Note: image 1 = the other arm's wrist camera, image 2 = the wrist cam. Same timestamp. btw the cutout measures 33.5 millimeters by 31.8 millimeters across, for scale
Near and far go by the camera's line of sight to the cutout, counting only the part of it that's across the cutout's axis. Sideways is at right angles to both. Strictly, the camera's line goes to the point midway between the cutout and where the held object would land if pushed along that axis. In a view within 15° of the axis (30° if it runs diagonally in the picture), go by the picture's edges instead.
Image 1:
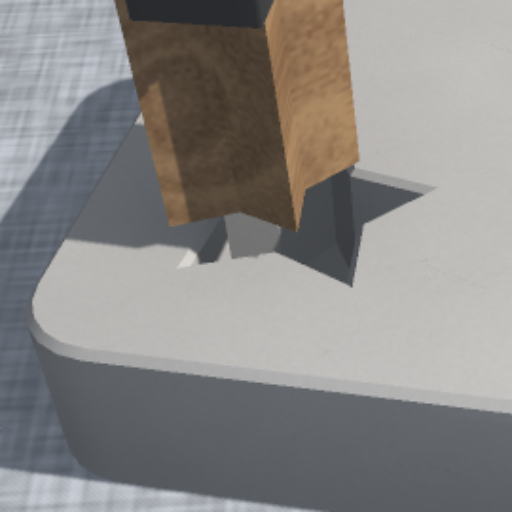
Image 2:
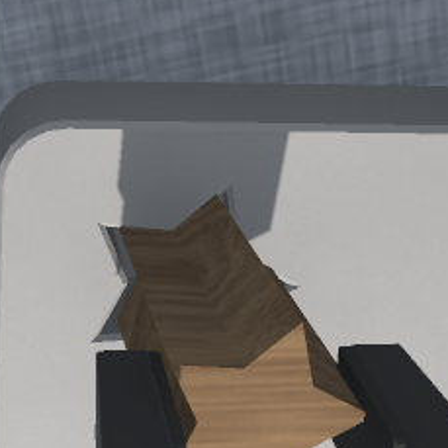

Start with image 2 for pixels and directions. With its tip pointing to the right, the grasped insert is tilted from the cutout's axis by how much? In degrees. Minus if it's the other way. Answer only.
-2
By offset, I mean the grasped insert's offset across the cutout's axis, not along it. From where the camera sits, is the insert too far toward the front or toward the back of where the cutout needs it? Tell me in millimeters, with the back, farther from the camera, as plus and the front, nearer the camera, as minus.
-5 mm
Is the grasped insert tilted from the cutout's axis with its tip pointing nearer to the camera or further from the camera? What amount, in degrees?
Further, 2°
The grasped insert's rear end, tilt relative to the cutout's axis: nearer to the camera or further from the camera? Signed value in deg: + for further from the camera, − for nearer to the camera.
-2
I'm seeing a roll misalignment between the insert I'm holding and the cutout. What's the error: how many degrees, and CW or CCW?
3° CCW
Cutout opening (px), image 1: (295, 201)
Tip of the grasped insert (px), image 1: (254, 176)
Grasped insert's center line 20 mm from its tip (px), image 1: (229, 38)
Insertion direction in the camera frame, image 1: [0.02, 0.70, 0.72]
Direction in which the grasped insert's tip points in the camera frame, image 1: [0.06, 0.71, 0.70]
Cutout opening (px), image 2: (186, 285)
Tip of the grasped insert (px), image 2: (186, 271)
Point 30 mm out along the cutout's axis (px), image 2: (224, 382)
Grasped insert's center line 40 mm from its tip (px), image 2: (250, 401)
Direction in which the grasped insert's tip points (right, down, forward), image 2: [-0.02, -0.32, 0.95]
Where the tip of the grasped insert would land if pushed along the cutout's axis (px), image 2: (181, 259)
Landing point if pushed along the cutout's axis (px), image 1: (258, 203)
